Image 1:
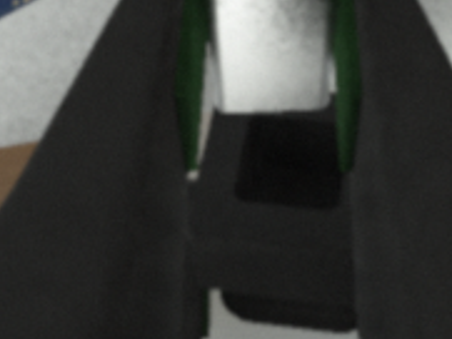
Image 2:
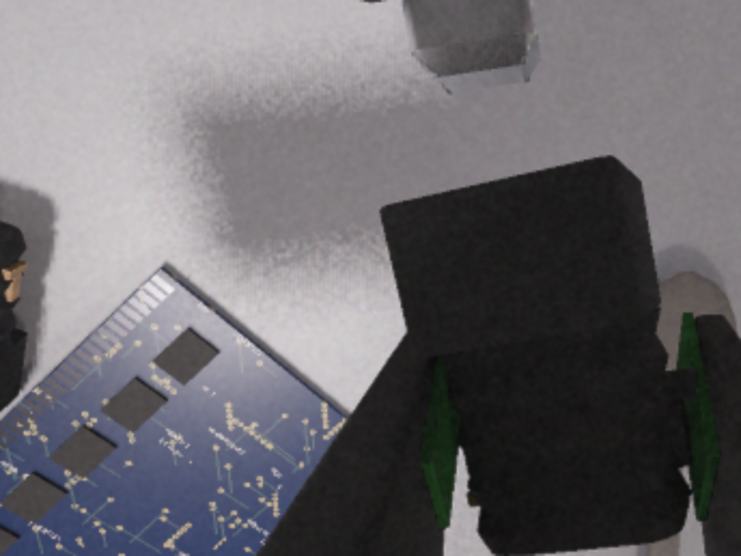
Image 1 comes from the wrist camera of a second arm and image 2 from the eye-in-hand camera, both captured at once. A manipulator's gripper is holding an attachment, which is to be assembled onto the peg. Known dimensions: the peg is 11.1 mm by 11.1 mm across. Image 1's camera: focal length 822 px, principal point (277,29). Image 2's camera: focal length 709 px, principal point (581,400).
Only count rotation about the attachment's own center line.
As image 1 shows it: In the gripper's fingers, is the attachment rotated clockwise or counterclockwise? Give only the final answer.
Clockwise
